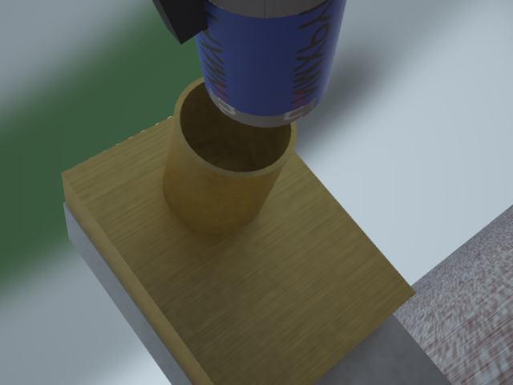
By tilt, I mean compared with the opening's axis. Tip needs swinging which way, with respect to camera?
Toward the camera.

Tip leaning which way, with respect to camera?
Away from the camera.

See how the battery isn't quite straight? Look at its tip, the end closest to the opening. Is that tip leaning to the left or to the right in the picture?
Right

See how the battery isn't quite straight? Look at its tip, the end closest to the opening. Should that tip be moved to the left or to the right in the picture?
Left

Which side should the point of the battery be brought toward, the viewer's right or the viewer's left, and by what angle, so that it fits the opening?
The viewer's left, 10.3°

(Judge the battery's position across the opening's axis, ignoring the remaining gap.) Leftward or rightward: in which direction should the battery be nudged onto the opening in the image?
Leftward

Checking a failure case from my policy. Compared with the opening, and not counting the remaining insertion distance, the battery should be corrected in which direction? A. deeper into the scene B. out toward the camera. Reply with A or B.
A
